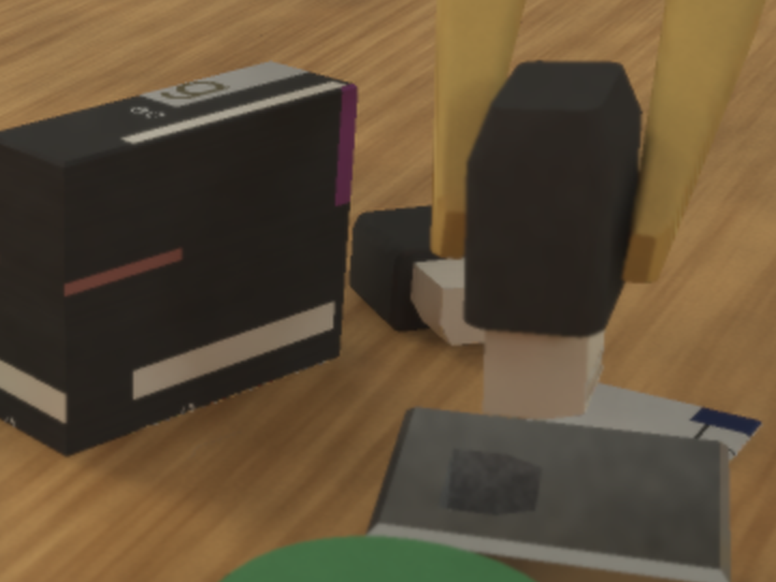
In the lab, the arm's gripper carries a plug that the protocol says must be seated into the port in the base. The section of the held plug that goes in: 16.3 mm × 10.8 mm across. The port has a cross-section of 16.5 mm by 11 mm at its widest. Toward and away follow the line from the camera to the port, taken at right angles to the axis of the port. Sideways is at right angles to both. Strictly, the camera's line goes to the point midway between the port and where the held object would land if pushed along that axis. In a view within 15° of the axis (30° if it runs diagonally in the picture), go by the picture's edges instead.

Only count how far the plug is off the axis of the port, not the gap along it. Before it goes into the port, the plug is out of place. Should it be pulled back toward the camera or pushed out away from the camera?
Pushed out
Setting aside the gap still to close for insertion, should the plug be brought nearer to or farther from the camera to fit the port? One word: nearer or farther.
farther
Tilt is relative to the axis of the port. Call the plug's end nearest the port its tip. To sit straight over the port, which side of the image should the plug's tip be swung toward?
Left
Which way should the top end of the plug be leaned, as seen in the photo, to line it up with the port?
Right
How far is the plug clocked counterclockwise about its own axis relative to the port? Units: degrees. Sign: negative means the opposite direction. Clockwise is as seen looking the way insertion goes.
-7
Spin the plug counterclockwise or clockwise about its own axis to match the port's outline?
Counterclockwise
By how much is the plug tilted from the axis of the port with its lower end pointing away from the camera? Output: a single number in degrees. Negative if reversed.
2
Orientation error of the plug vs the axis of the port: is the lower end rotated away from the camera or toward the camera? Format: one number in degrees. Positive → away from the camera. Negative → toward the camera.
2
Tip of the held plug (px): [545, 389]
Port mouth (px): [491, 482]
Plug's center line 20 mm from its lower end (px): [551, 231]
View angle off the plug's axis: 63°
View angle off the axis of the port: 63°
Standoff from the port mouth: 14 mm
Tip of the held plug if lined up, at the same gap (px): [504, 377]
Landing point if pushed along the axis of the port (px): [531, 495]
